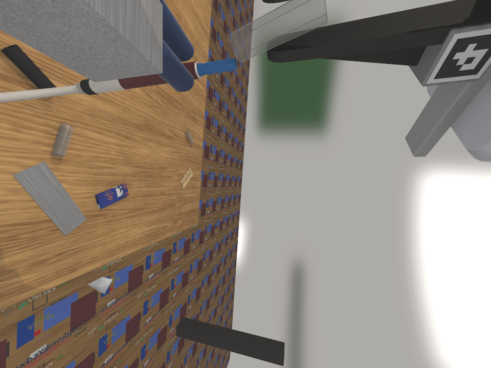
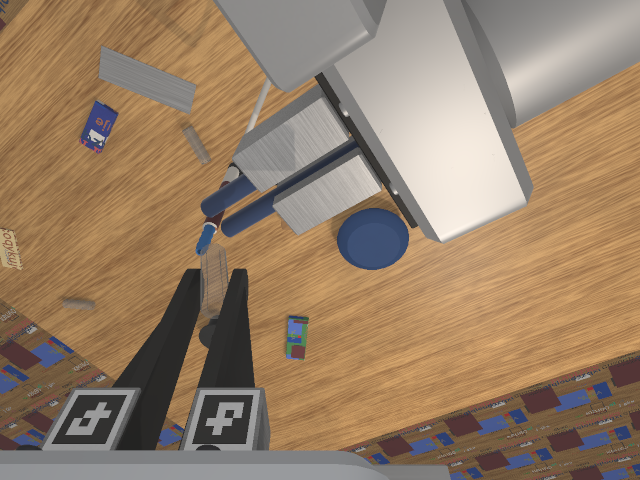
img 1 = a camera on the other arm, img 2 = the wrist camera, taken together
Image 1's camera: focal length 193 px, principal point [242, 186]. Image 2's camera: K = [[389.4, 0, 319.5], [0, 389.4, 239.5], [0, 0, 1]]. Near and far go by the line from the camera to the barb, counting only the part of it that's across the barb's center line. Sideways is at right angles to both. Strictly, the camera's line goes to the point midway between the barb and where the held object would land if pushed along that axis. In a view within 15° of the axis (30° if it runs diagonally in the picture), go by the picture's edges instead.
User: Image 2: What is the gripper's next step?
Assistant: Swing the held tubing's rear end 12.4° left and 7.4° away from the camera, pivoting on its leading end. Move the held tubing 5 mm left and 3 mm away from the camera. Then push it straight on.
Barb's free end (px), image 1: [235, 64]
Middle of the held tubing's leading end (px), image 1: [235, 48]
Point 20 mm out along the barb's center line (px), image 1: [284, 56]
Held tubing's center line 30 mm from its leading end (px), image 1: [316, 8]
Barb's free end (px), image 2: [200, 251]
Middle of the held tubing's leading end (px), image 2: [213, 253]
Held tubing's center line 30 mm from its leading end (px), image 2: [215, 303]
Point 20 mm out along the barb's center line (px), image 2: [186, 284]
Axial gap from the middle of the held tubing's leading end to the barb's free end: 1 mm
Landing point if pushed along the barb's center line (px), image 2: [213, 251]
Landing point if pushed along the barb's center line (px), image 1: [232, 49]
